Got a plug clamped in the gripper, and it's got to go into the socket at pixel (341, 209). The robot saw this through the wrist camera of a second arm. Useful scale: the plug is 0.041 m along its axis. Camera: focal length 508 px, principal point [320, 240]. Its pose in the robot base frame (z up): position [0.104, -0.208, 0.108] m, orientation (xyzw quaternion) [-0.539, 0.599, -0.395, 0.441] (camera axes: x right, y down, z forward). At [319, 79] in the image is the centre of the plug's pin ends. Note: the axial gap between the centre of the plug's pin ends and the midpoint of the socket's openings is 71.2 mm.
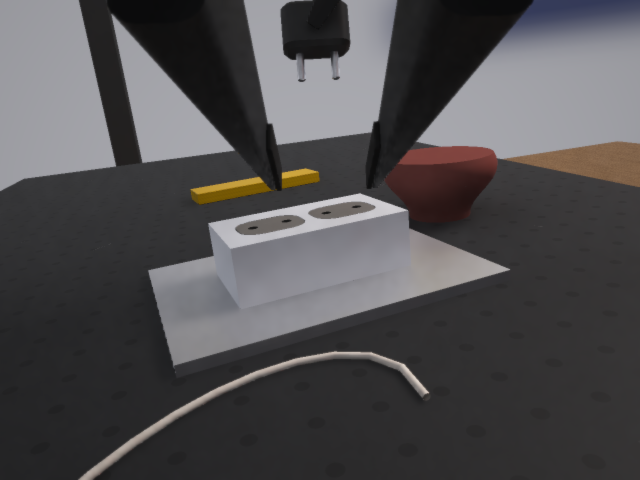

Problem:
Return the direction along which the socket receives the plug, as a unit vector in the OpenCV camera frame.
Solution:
[0.10, 0.95, 0.30]
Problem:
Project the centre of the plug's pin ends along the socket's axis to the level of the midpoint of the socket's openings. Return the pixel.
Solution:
[331, 204]
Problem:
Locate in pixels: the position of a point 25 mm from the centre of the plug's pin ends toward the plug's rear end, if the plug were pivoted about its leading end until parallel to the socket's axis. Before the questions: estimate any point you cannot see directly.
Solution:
[314, 31]
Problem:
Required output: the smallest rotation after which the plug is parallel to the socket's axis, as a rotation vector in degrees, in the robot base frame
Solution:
[-2, -21, 0]
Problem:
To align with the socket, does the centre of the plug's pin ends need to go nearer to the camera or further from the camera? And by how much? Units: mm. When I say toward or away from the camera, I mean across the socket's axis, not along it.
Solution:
Unclear from this view: somewhere between 17.0 mm nearer and 7.0 mm nearer. I'd look again from closer, or from another side.
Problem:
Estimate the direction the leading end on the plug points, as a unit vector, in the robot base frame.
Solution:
[-0.35, 0.03, -0.94]
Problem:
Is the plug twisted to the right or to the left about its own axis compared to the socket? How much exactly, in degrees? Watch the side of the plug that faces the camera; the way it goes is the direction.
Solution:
left, 19 degrees
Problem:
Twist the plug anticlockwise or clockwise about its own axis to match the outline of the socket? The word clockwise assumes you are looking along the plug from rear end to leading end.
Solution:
anticlockwise
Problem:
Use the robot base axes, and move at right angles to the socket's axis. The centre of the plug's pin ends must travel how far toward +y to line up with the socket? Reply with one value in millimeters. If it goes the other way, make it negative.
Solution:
-4.9
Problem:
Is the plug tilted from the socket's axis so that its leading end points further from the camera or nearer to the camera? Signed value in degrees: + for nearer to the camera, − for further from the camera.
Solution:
21
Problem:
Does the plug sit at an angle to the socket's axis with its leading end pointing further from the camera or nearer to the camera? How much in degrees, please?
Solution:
nearer, 21 degrees
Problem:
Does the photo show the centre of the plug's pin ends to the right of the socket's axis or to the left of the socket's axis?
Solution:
left
